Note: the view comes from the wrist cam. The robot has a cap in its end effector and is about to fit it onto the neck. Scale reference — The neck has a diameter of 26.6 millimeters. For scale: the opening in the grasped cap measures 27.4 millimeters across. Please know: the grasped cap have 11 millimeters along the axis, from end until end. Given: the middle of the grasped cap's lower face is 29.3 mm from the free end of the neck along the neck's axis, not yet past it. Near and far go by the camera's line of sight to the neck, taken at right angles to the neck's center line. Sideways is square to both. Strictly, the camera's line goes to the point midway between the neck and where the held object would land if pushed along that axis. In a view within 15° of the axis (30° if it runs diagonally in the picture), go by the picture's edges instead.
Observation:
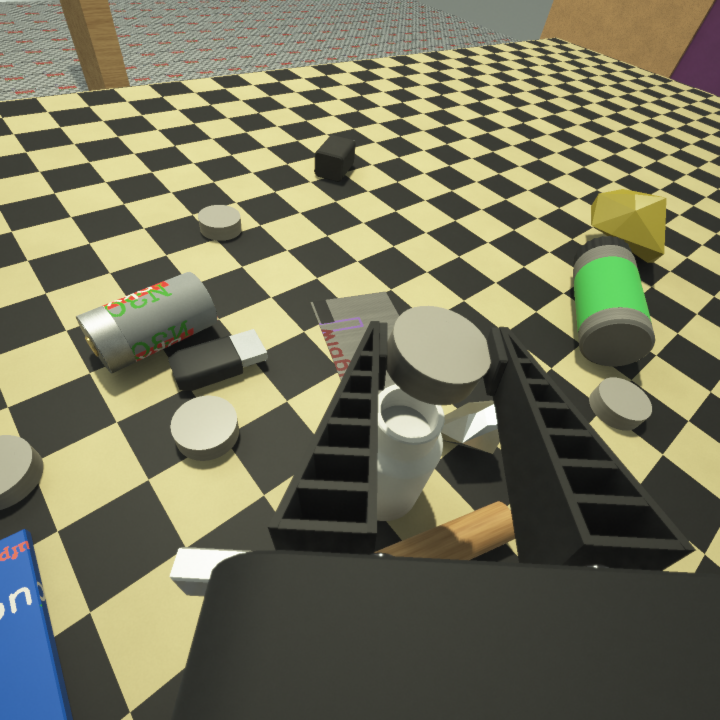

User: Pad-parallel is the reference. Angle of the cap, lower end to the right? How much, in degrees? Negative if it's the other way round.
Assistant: -11.9

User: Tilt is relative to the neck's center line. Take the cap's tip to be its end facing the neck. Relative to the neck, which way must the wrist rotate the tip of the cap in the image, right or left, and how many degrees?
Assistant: Right, 5.5 degrees

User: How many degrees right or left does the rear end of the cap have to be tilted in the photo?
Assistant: 5.5° left.

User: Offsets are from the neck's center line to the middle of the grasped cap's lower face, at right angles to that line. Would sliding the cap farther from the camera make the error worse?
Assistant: No

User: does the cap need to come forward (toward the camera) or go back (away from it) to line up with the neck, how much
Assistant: back, 1.6 mm

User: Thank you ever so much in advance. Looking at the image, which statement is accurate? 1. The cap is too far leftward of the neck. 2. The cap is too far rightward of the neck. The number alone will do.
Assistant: 2

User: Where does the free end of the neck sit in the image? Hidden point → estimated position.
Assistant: (409, 411)

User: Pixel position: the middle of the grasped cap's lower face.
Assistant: (429, 365)

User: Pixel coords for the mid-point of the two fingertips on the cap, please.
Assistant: (435, 342)

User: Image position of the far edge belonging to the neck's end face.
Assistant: (419, 386)

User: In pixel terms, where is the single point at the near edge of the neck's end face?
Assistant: (398, 439)

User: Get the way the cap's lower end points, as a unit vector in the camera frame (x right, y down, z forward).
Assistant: [-0.22, 0.62, 0.75]

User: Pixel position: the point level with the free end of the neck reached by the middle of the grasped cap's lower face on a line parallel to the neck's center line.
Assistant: (409, 415)

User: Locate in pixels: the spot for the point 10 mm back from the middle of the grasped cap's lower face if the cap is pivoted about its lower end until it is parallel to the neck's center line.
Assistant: (438, 344)
